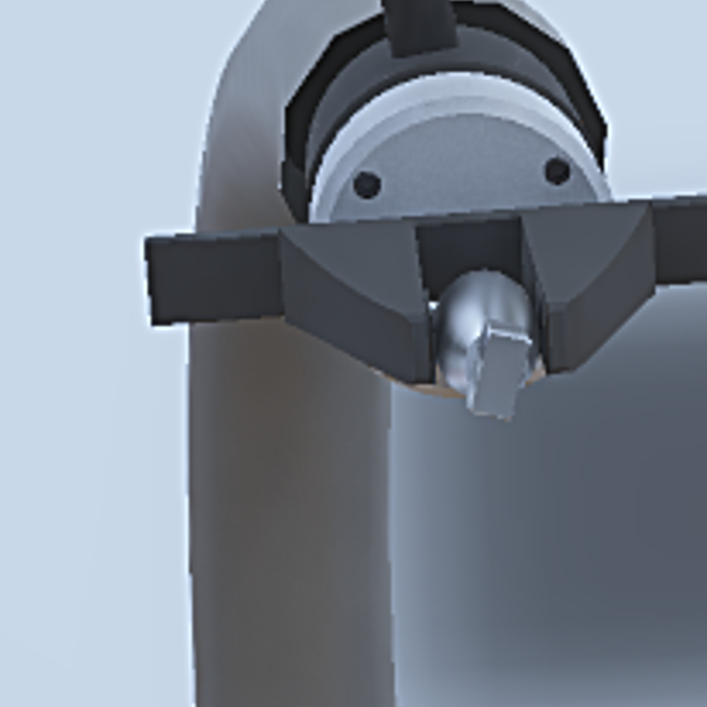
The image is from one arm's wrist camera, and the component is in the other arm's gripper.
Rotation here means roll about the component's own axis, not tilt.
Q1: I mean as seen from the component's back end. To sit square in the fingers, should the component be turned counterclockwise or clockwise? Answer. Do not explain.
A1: Clockwise

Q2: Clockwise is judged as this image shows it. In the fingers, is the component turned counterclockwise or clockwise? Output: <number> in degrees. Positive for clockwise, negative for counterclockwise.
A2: 18

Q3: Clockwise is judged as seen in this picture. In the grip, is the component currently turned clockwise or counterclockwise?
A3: Clockwise

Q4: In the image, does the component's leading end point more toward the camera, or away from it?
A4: Toward

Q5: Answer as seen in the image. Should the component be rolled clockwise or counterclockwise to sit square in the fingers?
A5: Counterclockwise
